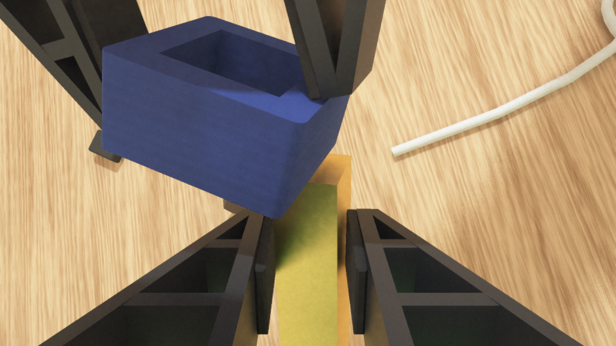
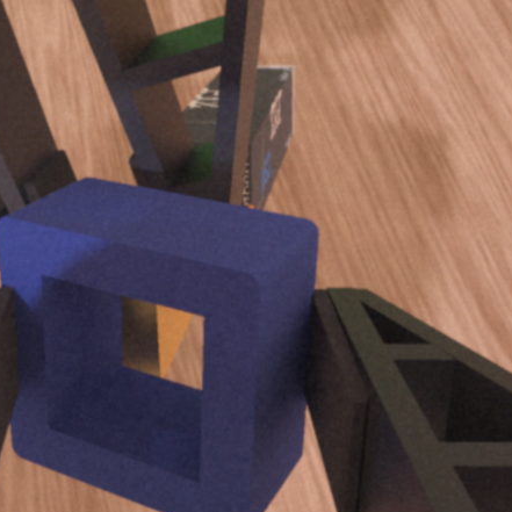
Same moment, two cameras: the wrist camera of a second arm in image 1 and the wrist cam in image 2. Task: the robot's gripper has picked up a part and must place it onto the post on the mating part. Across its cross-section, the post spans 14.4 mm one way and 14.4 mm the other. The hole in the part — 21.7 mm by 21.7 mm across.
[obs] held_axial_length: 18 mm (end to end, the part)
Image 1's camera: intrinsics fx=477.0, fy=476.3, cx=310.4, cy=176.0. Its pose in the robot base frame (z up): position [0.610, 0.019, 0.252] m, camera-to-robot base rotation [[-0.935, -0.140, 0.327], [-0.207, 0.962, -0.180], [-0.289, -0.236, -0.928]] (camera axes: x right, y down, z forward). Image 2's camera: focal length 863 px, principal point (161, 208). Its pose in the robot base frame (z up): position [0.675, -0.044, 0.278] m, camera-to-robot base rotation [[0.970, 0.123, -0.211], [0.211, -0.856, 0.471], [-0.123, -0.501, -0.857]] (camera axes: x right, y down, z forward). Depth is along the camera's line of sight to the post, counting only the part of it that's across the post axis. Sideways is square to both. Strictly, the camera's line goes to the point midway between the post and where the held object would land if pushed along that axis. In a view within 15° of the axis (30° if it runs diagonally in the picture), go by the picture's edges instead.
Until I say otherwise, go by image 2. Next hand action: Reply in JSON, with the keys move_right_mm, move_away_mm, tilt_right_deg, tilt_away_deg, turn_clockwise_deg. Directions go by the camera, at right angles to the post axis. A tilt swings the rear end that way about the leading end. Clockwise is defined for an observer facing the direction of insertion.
{"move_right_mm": -8.2, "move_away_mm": 13.8, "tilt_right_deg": 14, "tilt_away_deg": -7, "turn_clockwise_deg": -3}
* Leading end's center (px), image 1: (232, 144)
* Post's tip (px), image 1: (311, 166)
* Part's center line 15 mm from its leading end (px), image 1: (244, 73)
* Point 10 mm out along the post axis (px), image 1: (310, 121)
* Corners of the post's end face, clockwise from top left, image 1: (289, 149), (351, 155), (337, 185), (267, 177)
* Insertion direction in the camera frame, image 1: [0.03, 0.89, 0.45]
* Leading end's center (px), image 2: (189, 316)
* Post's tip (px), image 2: (112, 338)
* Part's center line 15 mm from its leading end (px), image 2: (131, 366)
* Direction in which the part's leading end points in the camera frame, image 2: [0.49, -0.30, 0.82]
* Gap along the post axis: 7.1 mm
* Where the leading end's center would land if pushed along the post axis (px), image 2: (200, 293)
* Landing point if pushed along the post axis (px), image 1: (235, 177)

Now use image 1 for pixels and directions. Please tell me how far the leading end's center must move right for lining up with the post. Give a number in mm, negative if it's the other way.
+15.8
